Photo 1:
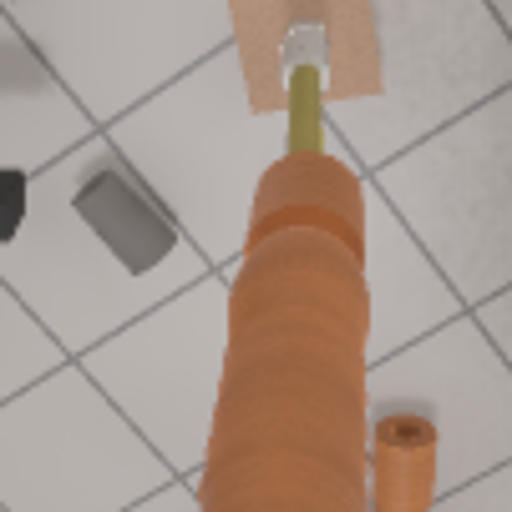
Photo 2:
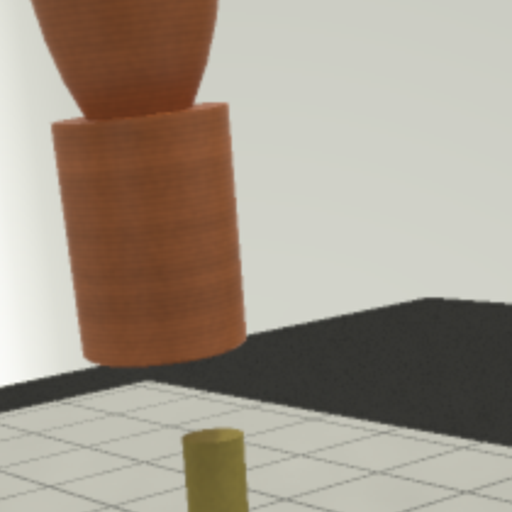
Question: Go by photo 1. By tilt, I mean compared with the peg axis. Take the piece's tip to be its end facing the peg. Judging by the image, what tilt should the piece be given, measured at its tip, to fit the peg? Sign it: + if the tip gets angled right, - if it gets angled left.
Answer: -2°
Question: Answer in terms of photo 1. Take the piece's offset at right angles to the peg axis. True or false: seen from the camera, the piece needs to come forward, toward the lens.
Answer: False
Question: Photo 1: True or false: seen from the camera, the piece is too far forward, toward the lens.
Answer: True
